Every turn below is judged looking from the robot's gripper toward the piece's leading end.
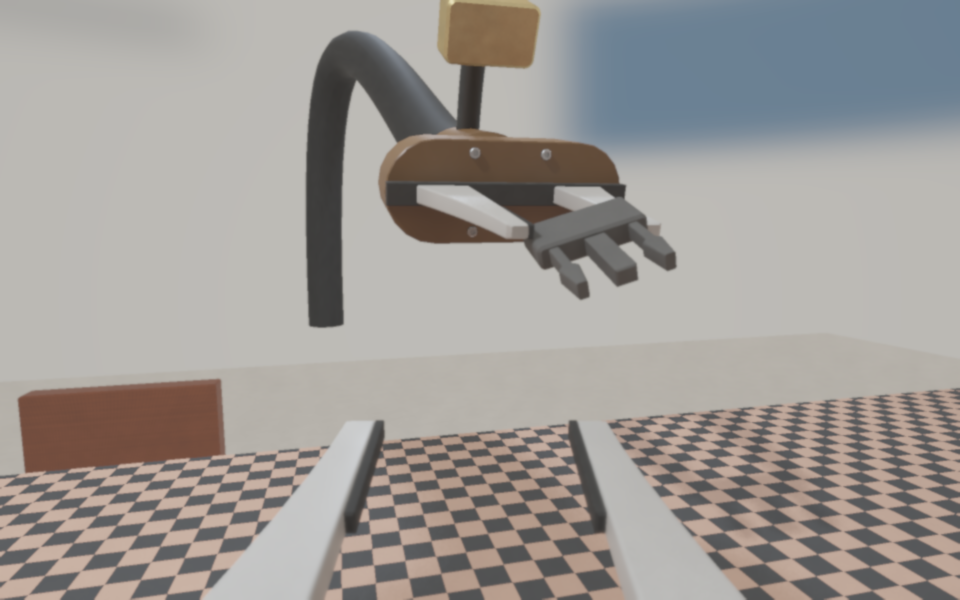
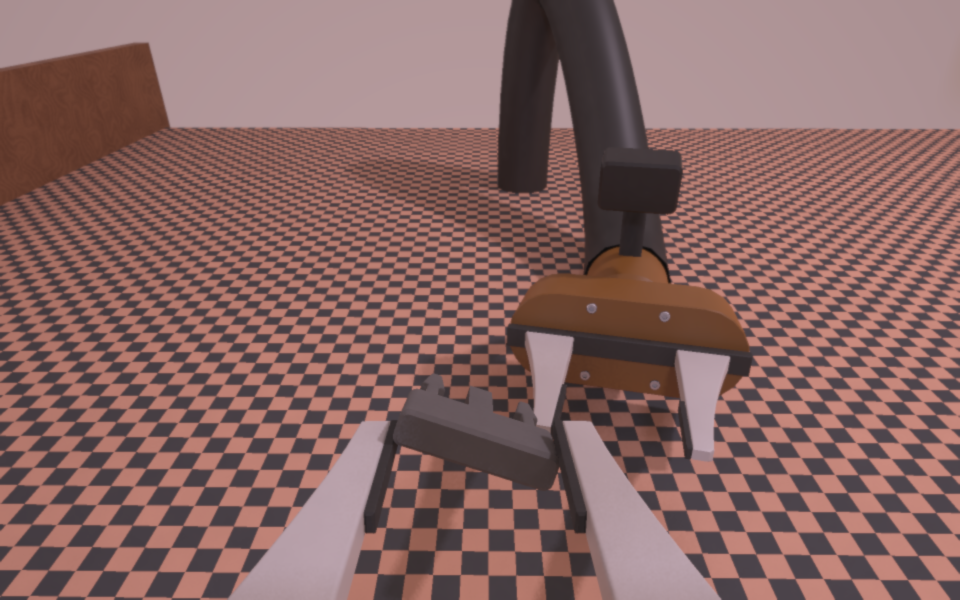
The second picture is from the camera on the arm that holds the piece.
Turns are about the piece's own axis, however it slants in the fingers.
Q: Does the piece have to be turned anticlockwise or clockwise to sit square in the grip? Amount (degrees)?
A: anticlockwise, 18°
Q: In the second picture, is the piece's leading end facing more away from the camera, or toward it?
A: away
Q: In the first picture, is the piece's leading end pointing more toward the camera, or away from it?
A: toward
